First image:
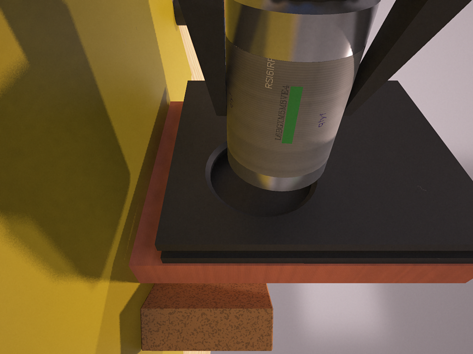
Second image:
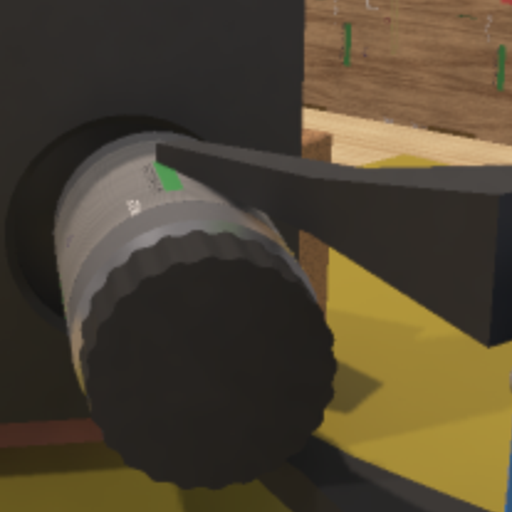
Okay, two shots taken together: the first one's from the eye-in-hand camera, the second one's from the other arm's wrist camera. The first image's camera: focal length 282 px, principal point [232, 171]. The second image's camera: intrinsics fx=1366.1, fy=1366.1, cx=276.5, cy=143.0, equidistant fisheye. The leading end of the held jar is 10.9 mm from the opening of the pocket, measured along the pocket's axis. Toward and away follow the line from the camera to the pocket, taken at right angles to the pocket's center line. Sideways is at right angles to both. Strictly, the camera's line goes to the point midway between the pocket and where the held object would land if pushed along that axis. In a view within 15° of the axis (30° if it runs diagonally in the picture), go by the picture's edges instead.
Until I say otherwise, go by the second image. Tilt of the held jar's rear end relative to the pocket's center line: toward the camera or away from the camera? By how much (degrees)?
toward, 1°

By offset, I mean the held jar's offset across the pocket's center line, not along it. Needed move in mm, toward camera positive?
-2.8 mm

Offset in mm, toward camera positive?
2.8 mm

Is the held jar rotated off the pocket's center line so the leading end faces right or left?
right

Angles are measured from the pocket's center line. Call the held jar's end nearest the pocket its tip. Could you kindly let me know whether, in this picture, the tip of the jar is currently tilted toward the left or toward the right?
The tip is tilted toward the right.

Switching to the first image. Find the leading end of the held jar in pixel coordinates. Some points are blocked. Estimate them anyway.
[275, 158]

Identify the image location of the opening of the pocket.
[260, 169]

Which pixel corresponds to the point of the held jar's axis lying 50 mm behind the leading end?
[296, 21]

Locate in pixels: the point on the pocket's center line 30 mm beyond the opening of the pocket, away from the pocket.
[267, 112]

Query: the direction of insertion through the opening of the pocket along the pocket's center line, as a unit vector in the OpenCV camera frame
[0.00, 0.67, 0.74]

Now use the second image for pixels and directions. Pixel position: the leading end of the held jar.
[153, 226]

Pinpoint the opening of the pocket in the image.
[126, 233]

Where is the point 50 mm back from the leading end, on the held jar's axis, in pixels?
[191, 322]

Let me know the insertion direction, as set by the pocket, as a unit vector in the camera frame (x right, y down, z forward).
[-0.24, -0.24, 0.94]

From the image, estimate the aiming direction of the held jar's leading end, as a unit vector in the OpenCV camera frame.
[-0.20, -0.24, 0.95]

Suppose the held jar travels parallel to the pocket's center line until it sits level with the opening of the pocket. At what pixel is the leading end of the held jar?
[144, 210]

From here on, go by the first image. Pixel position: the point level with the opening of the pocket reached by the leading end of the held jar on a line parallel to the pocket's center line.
[272, 176]

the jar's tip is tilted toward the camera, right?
yes

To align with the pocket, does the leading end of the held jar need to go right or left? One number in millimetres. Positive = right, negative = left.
-5.2

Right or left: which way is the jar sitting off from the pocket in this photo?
right
